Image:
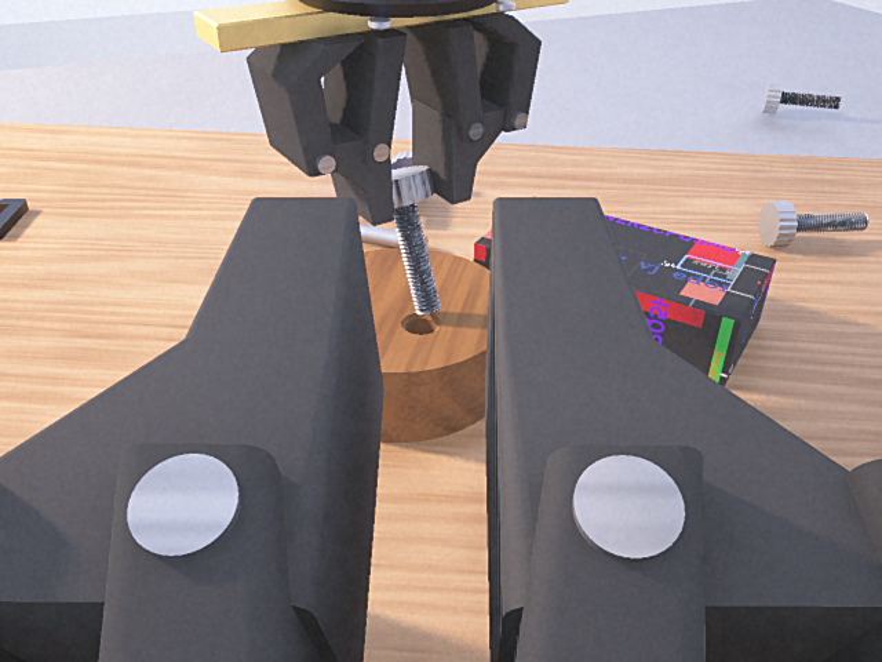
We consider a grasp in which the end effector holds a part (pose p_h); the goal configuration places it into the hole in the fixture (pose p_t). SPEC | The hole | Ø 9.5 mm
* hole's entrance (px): (421, 323)
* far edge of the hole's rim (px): (421, 314)
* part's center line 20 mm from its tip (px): (413, 247)
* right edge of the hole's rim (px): (436, 323)
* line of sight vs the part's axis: 71.6°
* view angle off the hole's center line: 56.3°
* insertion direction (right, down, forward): [-0.01, 0.82, 0.57]
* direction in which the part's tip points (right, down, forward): [0.21, 0.91, 0.35]
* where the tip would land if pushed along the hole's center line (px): (428, 316)
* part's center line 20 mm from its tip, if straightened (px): (428, 251)

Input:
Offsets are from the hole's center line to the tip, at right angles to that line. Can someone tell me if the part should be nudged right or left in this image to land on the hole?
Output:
It should be nudged left.

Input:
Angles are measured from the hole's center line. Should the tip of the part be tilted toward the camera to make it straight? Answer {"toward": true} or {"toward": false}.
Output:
{"toward": false}

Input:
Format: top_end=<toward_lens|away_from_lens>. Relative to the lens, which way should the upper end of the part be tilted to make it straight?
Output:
top_end=toward_lens

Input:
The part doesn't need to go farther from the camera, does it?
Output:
No, it doesn't.

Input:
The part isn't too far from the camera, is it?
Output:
Yes, it is.

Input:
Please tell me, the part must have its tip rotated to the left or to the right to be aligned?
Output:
To the left.

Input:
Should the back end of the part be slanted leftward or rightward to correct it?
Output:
It should be slanted rightward.
